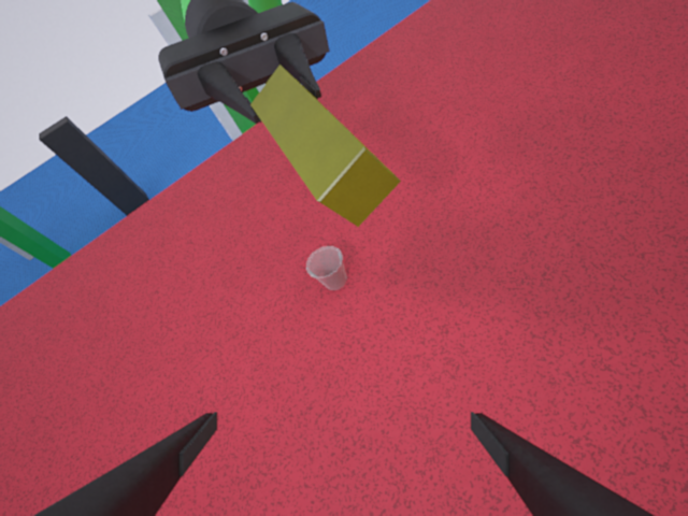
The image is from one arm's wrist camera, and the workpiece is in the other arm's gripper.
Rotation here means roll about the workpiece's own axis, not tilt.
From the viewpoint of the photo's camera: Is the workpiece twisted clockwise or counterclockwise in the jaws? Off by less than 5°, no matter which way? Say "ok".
counterclockwise
